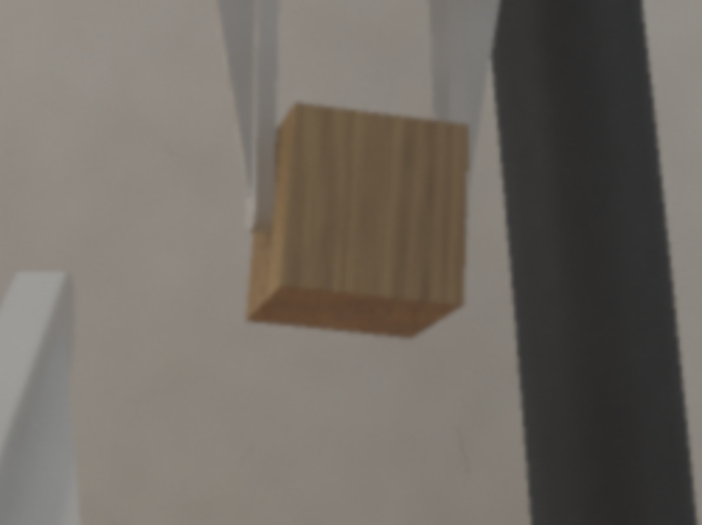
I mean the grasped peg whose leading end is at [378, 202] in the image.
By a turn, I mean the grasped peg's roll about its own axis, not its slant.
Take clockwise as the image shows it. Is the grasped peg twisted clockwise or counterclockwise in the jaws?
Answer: clockwise
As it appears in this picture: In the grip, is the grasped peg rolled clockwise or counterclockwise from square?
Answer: clockwise
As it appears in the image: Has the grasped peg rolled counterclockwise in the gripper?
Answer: no
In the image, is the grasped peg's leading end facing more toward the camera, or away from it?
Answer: toward
